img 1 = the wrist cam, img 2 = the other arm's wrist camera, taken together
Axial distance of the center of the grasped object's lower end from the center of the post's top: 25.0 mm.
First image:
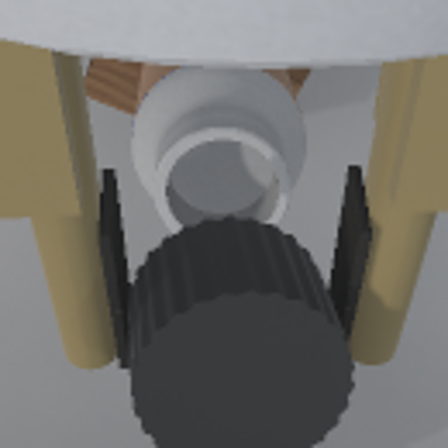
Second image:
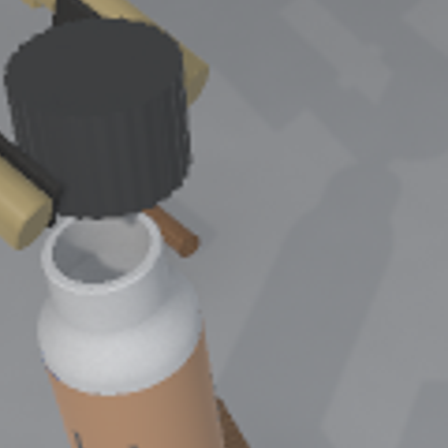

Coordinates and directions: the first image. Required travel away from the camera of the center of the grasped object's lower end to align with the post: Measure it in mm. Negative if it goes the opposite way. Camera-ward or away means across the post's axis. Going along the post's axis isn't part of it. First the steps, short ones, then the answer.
The first image: leading end at [226, 305], post at [222, 191]
The second image: leading end at [107, 164], post at [101, 246]
Let g be the gap along the axis, d the offset away from the first image's camera, and s the offset to the right in the first image
s ≈ -0.6 mm
In the first image it looks 17.0 mm out along the axis: 0.41 g + 0.91 d = 17.0
In the second image it looks 13.6 mm out along the axis: 0.71 g - 0.53 d + 0.46 s = 13.6
Solving: g = 25.1 mm, d = 7.4 mm
So: -7.4
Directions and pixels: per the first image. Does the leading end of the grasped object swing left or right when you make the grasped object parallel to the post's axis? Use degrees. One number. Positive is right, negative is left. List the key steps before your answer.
Leading end at [226, 305]
20 mm back along its center line: [243, 384]
If it were straight, that would be at [231, 384]
The difference has a component of 11.9 px right
At about 7.61 px/mm, that's 11.9 / 7.61 = 1.6 mm
Its back end leans asin(1.6 / 20) = 5° that way, so its leading end points left
So: +5
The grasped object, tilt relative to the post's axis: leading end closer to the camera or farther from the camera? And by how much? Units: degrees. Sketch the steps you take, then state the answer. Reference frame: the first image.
If it were straight, the grasped object would be seen about 31° from end-on
It's seen about 32° from end-on
Its back end leans 32 - 31 = 1° farther from the camera, so its leading end points closer to the camera
So: closer, 1°
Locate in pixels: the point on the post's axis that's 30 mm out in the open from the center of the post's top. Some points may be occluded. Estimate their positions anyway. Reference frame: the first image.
[229, 278]
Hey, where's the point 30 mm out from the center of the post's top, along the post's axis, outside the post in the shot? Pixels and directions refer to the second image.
[72, 127]
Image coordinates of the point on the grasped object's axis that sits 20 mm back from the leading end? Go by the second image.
[94, 70]
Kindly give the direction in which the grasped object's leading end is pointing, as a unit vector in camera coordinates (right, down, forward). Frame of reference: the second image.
[0.03, 0.80, 0.59]
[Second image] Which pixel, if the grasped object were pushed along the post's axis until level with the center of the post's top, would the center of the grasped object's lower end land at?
[129, 262]
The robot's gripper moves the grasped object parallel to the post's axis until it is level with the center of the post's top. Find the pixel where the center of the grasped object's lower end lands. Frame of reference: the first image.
[221, 230]
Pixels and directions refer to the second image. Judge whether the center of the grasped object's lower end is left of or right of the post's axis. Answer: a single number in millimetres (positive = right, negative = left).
+4.4
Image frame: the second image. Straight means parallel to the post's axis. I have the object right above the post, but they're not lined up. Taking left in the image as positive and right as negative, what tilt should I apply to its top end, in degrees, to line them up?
4°
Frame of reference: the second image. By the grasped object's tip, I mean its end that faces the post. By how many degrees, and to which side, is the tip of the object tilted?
4° to the left
